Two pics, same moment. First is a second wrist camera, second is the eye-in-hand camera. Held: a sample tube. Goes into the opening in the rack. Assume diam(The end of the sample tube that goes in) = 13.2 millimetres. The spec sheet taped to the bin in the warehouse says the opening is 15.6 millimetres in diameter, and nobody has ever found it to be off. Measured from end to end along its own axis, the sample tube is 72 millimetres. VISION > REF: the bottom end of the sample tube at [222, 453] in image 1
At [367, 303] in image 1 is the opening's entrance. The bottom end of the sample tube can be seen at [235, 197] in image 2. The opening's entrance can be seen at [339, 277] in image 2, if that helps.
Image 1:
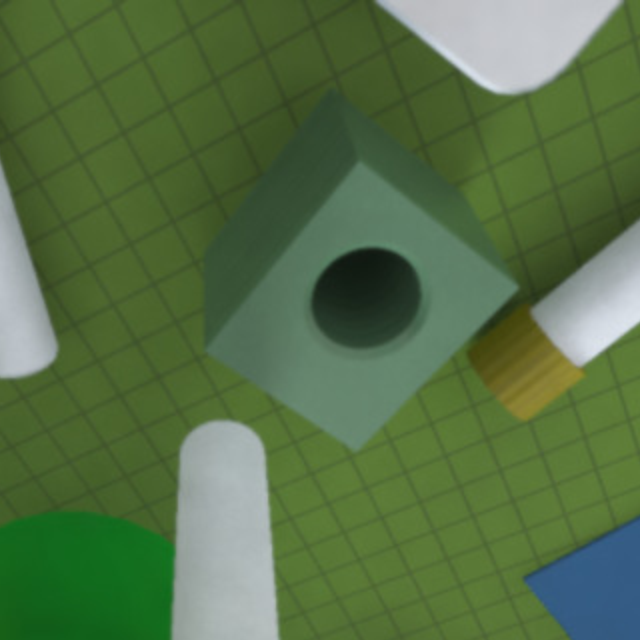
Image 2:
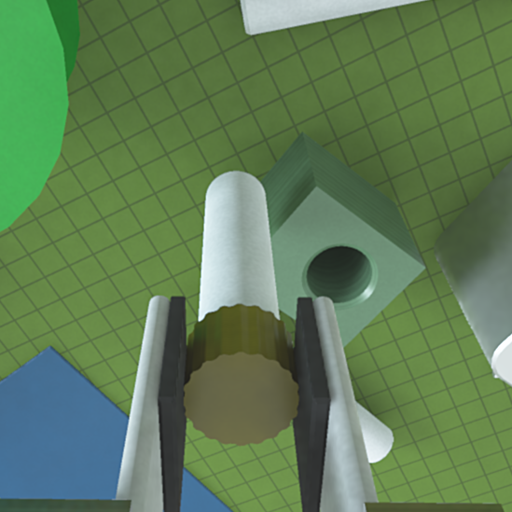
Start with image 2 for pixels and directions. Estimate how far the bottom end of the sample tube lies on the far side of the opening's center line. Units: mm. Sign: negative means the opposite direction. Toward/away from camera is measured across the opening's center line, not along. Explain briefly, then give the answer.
Image 2: tip at [235, 197], opening at [339, 277]
Image 1: tip at [222, 453], opening at [367, 303]
Let g be the gap along the axis, d the offset away from image 2's camera, and s the offset to the right in image 2
s ≈ -20.6 mm
In image 2 it looks -23.0 mm out along the axis: 0.51 g + 0.86 d + 0.1 s = -23.0
In image 1 it looks -27.7 mm across the axis (right is positive): 0.99 d + 0.16 s = -27.7
Solving: g = 0.5 mm, d = -24.7 mm
Answer: -24.7

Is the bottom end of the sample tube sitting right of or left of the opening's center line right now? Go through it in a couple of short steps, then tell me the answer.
Tip at [235, 197], opening at [339, 277]
Gap along the axis ≈ 0.2 mm
Pushed straight in, it lands at [235, 197]
Its miss has a component of 90.4 px left
Scale that way ≈ 4.38 px/mm
Offset = 90.4 / 4.38 = 20.6 mm
Answer: Left

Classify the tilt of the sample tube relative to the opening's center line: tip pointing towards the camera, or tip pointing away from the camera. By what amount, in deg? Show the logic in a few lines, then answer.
Tip at [235, 197]
50 mm back along its center line: [238, 316]
If it were straight, that would be at [238, 318]
The difference has a component of 1.8 px towards the camera
At about 5.14 px/mm, that's 1.8 / 5.14 = 0.4 mm
Its rear end leans asin(0.4 / 50) = 0° that way
Answer: 0 deg

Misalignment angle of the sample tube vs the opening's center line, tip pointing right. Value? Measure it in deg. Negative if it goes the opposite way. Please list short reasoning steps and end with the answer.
Tip at [235, 197]
50 mm back along its center line: [238, 316]
If it were straight, that would be at [238, 318]
The difference has a component of 0.9 px right
At about 6.04 px/mm, that's 0.9 / 6.04 = 0.1 mm
Its rear end leans asin(0.1 / 50) = 0° that way
Answer: 0
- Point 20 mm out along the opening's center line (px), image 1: [387, 371]
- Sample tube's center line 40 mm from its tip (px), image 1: [224, 625]
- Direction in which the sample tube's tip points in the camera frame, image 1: [0.04, -0.61, 0.79]
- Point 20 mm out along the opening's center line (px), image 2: [351, 323]
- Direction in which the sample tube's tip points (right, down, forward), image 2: [0.01, -0.51, 0.86]
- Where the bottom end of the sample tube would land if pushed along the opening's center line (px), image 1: [222, 452]
